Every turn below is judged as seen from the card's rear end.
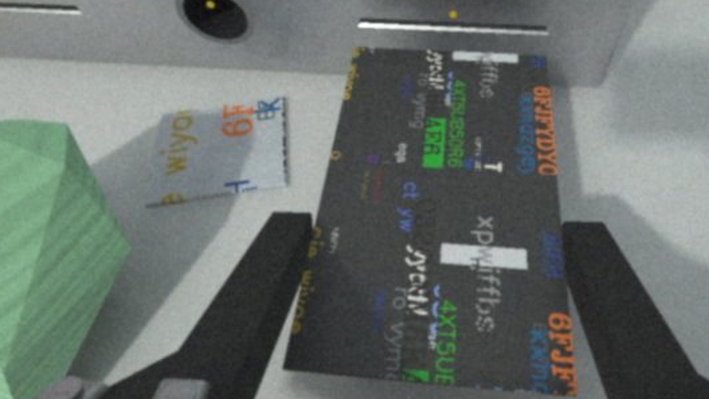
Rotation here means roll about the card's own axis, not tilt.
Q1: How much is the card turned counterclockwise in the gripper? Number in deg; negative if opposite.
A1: 0
